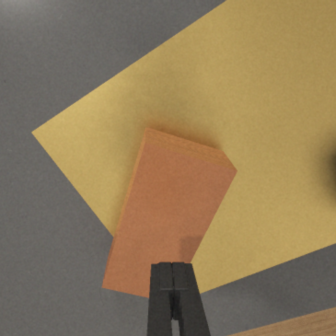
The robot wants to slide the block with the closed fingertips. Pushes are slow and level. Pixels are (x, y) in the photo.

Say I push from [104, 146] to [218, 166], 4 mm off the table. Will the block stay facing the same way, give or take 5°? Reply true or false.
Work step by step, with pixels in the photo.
In the photo, it goes mostly right.
The center of mass is at [159, 223]. Projected to the push's height, it's at [158, 213].
The push's line passes above the center of mass.
Pushing right, above the center of mass, turns it clockwise.
Answer: false
